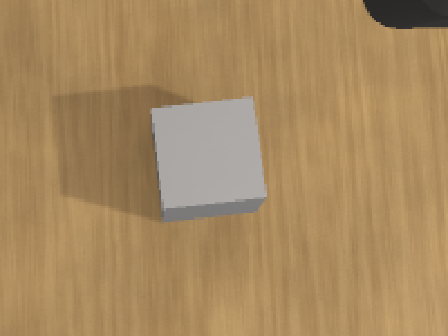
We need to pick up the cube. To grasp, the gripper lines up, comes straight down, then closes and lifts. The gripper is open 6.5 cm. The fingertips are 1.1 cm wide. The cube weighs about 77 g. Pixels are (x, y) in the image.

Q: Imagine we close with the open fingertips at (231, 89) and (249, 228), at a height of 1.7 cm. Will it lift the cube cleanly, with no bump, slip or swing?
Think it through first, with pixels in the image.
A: Way in: clear.
The fingers overlap it by 2.7 cm from their tips.
Width at the pads: 4.3 cm
Once gripped, the pads press on it head-on.
Weight: about 77 g
Center of mass: (205, 162), 1.6 cm horizontally from the middle of where it's gripped
The pads can hold that.
Answer: Yes
